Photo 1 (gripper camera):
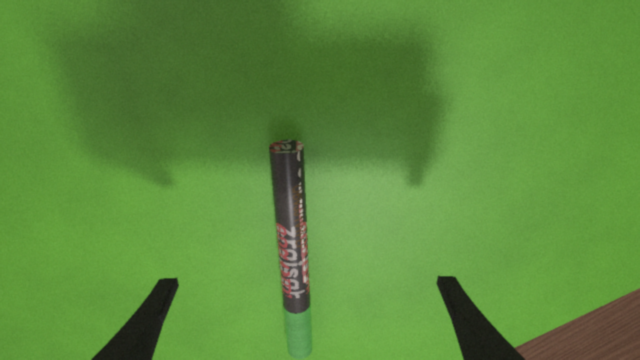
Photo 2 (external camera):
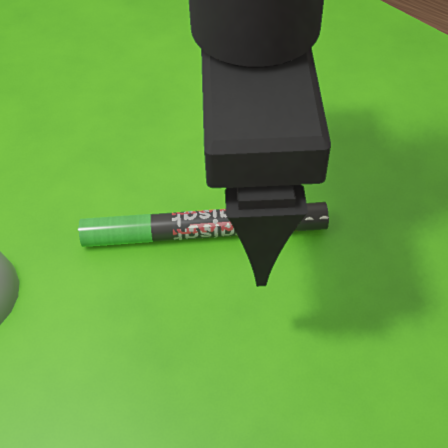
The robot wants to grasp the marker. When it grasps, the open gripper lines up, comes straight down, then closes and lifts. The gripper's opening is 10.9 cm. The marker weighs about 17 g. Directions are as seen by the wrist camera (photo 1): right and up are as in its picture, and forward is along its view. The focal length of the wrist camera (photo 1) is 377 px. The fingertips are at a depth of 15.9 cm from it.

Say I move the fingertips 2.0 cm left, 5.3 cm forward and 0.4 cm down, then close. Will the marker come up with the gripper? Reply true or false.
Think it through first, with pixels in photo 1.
Open fingertips: (178, 262) and (372, 261)
Their height above the table: 0.4 cm
Way in: clear.
The fingers overlap it by 1.3 cm from their tips.
Width at the pads: 1.5 cm
Once gripped, the pads press on it head-on.
Weight: about 17 g
Center of mass: (294, 264), 0.2 cm horizontally from the middle of where it's gripped
The pads can hold that.
Answer: true

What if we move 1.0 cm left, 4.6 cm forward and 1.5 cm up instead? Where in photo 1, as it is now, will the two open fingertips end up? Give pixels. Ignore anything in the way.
(192, 231) and (393, 230)

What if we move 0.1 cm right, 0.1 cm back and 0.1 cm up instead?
(178, 280) and (439, 278)

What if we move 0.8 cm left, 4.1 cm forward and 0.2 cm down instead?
(193, 265) and (398, 263)

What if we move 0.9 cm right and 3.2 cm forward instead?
(220, 264) and (436, 263)

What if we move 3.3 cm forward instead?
(202, 264) and (417, 262)
